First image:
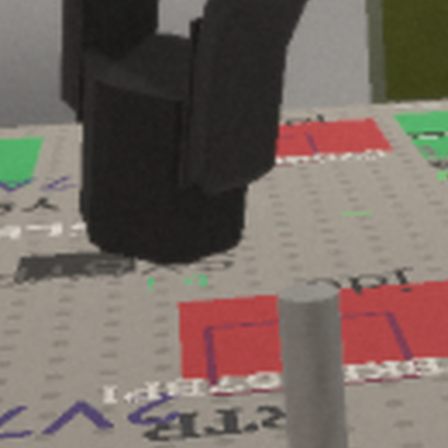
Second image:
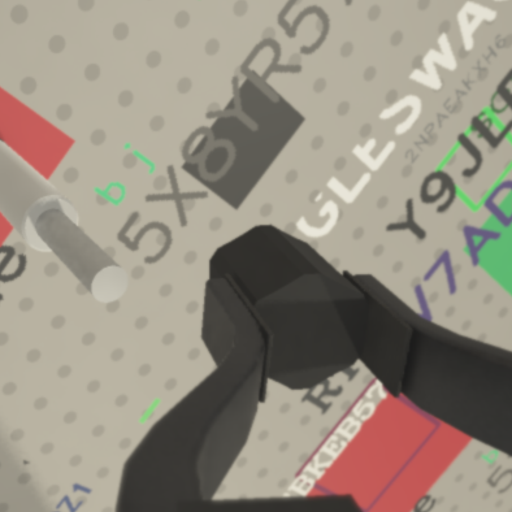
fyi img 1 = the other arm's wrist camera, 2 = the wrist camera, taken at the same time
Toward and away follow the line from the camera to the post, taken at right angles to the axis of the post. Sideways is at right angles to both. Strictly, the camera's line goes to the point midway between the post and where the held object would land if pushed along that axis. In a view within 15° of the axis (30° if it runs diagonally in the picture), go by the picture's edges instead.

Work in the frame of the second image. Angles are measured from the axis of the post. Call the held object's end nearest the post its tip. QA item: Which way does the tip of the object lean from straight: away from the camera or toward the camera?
The tip leans 13.1° away from the camera.
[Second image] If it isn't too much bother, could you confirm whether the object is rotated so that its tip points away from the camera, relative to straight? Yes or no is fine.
Yes
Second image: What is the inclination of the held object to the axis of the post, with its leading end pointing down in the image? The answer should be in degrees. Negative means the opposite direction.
-9.3
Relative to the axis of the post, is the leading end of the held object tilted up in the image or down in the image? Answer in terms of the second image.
Up
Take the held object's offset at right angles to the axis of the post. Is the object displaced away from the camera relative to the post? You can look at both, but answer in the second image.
Yes
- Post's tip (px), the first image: x=308, y=292
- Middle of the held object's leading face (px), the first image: x=161, y=226
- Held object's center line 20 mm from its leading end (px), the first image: x=170, y=87
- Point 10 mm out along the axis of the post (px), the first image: x=302, y=212
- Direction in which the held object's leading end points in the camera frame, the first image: [-0.16, 0.85, 0.51]
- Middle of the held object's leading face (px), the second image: x=259, y=276
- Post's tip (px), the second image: x=109, y=284
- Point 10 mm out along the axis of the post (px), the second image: x=134, y=308
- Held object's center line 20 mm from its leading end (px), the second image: x=299, y=325
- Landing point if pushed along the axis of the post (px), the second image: x=250, y=270
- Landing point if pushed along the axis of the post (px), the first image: x=163, y=248
